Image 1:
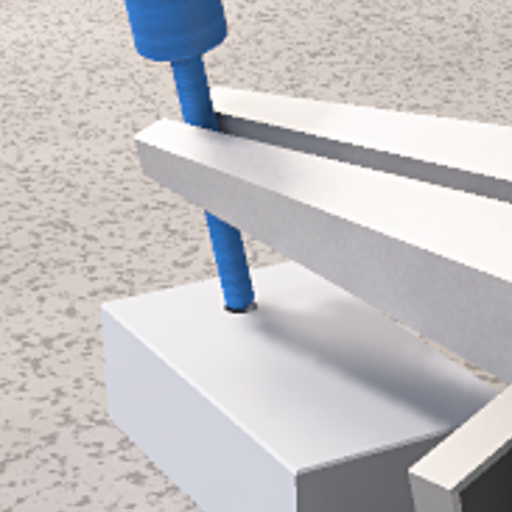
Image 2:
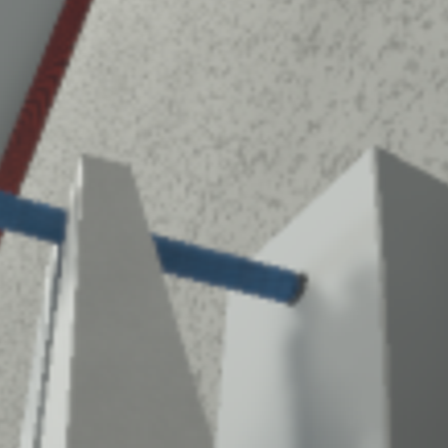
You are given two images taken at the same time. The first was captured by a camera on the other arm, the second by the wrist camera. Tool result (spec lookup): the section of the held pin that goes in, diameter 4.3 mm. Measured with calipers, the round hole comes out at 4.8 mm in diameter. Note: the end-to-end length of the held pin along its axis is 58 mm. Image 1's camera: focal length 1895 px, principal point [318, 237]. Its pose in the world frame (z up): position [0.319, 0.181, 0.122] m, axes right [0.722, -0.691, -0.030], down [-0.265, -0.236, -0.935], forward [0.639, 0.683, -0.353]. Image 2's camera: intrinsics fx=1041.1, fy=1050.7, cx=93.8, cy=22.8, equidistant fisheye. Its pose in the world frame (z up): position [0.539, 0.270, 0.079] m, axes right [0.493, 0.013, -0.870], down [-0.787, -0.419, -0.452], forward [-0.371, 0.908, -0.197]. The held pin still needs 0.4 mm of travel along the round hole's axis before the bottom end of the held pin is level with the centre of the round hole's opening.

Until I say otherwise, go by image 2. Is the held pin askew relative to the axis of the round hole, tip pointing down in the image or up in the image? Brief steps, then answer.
Tip at [292, 287]
30 mm back along its center line: [60, 226]
If it were straight, that would be at [80, 188]
The difference has a component of 43.7 px down in the image
At about 8.65 px/mm, that's 43.7 / 8.65 = 5.1 mm
Its tail end leans asin(5.1 / 30) = 10° that way, so its tip points up in the image
Answer: Up
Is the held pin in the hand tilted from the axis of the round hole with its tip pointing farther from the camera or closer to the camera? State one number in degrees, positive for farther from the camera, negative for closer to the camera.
-6
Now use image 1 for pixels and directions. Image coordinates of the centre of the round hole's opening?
[241, 306]
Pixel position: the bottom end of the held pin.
[241, 304]
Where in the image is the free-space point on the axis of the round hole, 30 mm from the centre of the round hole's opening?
[231, 103]
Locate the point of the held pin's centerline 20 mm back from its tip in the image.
[213, 179]
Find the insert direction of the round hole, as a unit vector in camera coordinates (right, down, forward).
[0.03, 0.94, 0.35]
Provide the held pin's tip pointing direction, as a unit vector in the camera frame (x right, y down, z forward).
[0.17, 0.87, 0.47]
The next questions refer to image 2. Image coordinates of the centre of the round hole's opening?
[295, 289]
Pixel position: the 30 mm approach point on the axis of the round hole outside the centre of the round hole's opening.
[83, 190]
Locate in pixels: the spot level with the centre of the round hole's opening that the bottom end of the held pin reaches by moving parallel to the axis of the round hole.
[295, 289]
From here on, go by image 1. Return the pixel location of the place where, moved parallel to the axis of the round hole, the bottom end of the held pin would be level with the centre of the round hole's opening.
[241, 306]
